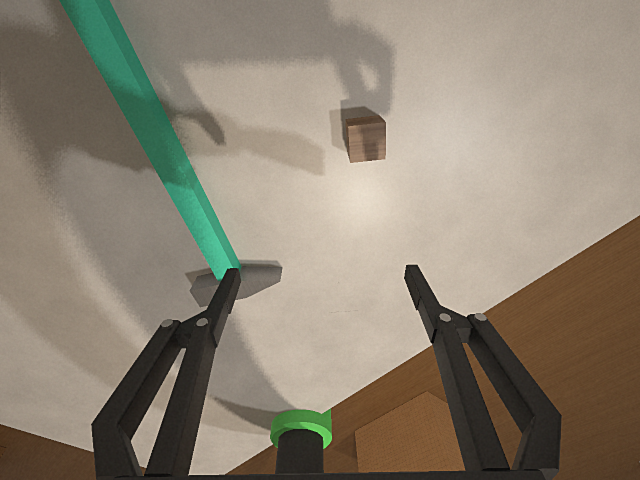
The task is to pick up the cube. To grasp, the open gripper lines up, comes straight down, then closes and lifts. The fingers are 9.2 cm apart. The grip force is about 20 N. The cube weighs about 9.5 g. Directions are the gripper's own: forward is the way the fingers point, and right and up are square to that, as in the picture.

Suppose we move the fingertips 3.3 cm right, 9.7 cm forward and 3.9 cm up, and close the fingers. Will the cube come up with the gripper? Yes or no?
Yes

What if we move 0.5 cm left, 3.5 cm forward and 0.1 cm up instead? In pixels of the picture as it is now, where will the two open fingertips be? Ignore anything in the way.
(244, 240) and (384, 237)

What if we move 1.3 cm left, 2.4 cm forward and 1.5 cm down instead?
(232, 270) and (373, 267)

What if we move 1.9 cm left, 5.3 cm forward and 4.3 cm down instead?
(239, 275) and (356, 273)

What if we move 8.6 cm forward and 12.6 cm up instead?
(237, 10) and (396, 6)

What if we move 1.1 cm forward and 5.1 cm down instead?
(255, 323) and (391, 320)

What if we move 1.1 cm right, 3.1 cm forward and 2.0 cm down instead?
(271, 268) and (406, 266)

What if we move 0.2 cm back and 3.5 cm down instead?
(248, 321) and (398, 318)
